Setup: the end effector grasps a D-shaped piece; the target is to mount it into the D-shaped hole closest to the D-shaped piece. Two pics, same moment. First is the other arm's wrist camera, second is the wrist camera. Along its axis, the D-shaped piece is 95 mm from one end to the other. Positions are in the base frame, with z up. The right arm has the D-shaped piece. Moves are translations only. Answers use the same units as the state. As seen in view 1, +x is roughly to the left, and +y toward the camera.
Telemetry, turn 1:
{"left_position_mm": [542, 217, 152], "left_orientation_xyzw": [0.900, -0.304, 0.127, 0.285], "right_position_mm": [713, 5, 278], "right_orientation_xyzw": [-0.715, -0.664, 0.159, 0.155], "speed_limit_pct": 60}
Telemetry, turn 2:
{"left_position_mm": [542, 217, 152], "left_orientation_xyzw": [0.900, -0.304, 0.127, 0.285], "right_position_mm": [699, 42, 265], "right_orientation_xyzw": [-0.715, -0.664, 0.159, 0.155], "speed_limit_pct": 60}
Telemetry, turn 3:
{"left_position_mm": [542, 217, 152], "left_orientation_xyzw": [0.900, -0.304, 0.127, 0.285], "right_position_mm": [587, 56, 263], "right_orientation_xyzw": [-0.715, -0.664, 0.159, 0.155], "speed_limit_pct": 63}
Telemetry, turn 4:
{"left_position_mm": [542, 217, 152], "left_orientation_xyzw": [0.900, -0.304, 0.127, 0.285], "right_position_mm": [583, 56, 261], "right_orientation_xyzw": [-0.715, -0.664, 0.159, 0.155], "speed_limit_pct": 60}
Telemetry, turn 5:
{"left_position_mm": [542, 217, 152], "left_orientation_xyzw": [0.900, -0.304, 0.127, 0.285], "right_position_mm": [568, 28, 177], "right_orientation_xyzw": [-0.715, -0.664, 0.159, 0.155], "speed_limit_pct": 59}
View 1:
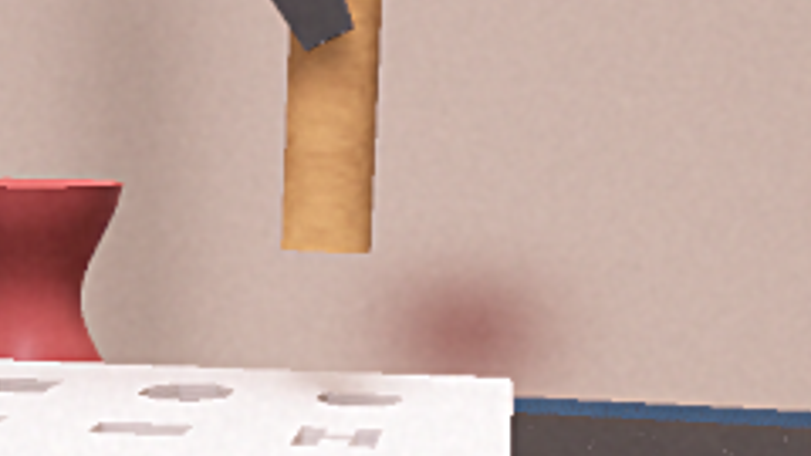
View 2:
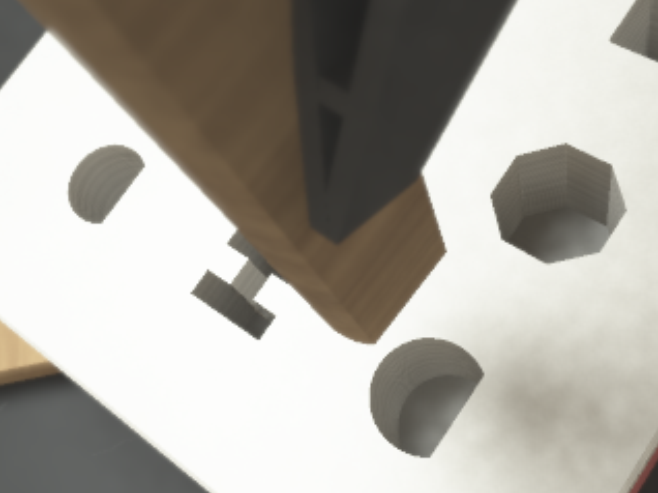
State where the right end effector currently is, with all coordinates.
[568, 28, 177]
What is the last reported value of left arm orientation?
[0.900, -0.304, 0.127, 0.285]
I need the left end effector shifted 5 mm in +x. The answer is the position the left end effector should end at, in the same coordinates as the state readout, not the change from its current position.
[547, 217, 152]
